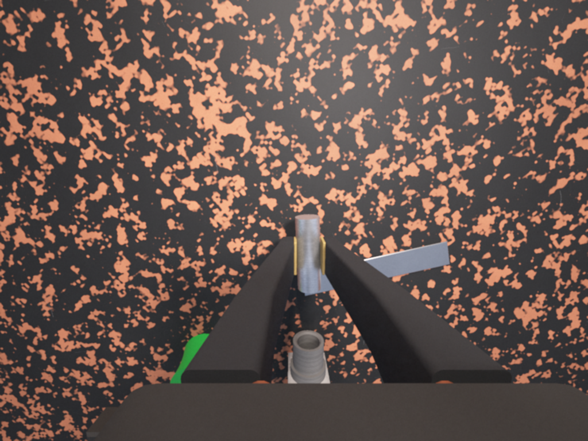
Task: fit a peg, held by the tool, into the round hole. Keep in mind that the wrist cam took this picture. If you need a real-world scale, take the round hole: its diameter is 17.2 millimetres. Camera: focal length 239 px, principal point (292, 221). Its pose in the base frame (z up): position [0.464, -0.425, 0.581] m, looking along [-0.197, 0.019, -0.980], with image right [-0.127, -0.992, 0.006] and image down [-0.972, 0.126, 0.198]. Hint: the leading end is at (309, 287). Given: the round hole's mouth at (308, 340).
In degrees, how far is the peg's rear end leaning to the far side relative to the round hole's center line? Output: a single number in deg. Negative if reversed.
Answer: -2
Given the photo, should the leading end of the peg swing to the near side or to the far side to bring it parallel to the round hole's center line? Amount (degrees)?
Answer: Near side, 2 degrees
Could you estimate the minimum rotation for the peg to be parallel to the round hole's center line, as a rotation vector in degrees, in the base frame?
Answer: [0, 2, -2]
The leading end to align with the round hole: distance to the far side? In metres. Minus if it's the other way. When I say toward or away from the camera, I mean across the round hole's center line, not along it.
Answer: 0.0010
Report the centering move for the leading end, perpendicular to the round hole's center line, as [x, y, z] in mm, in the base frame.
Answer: [0.0, 0.1, -1.1]
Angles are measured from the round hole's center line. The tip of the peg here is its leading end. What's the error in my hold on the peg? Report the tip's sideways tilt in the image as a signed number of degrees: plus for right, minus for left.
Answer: 2°
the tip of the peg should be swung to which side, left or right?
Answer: left
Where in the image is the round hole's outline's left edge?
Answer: (297, 339)
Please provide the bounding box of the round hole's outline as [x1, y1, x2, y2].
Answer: [297, 332, 319, 348]
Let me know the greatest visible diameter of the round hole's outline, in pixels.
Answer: 23 px
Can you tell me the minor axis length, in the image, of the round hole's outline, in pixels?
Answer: 15 px
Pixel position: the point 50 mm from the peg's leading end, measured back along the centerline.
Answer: (307, 219)
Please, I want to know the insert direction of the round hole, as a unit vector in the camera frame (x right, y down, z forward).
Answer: [0.00, 0.98, 0.20]
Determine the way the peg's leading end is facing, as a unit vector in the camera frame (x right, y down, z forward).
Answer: [0.04, 0.97, 0.23]
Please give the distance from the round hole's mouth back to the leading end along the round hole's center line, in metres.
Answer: 0.0441 m
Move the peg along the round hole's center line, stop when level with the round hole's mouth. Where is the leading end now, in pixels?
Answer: (308, 341)
